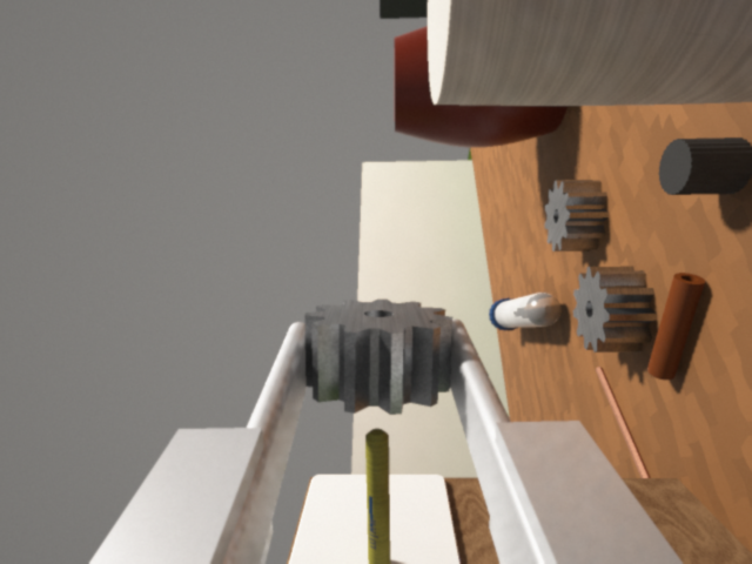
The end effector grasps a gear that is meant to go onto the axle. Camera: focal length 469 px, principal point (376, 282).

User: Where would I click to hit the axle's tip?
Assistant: (377, 431)
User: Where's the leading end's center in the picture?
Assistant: (377, 383)
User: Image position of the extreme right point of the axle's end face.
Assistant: (384, 431)
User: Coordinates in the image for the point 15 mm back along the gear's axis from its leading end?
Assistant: (378, 339)
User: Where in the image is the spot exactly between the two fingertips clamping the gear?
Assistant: (377, 345)
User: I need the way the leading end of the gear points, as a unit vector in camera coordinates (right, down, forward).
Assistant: [-0.01, 0.99, 0.17]
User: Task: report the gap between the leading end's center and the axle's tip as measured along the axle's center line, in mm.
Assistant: 17
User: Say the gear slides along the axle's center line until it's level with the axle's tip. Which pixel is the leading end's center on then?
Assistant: (378, 430)
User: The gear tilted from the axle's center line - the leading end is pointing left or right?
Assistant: left
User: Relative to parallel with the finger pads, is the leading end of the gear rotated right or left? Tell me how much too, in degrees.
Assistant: 2° left
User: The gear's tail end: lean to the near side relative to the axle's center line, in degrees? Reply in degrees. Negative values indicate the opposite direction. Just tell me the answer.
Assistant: -1
